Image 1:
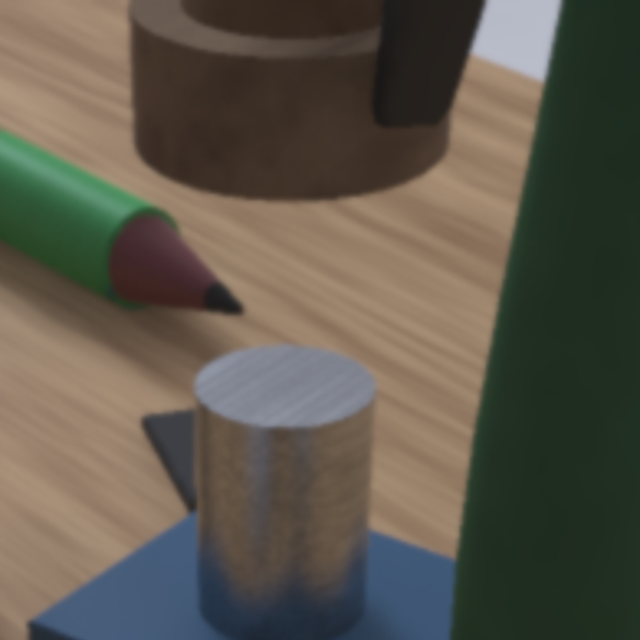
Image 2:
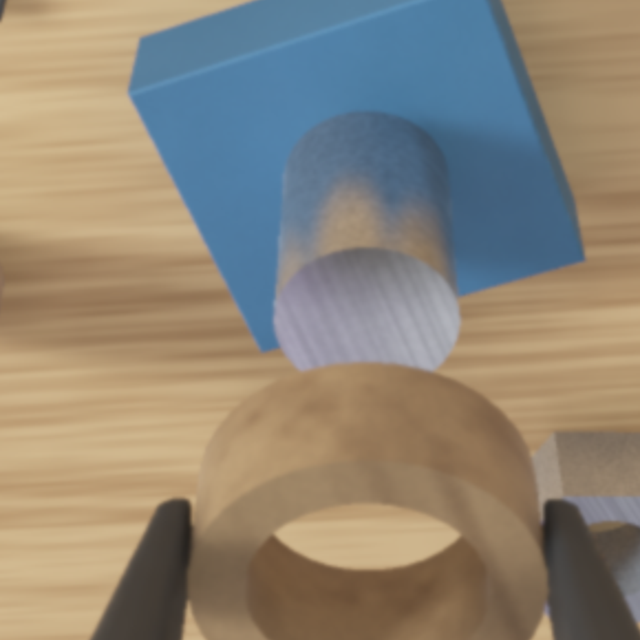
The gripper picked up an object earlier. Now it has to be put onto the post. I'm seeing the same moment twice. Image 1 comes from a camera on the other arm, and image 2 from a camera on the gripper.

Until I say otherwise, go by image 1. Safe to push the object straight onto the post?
Yes. It's lined up and straight, so slide it straight on.
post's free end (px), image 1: (285, 385)
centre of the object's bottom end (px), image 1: (291, 141)
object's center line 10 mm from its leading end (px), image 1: (292, 37)
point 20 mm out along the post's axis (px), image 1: (288, 202)
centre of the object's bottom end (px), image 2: (367, 488)
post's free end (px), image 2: (366, 321)
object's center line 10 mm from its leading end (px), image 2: (367, 566)
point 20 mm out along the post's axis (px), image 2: (367, 448)
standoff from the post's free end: 26 mm
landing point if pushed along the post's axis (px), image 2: (366, 319)
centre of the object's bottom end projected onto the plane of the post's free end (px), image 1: (287, 384)
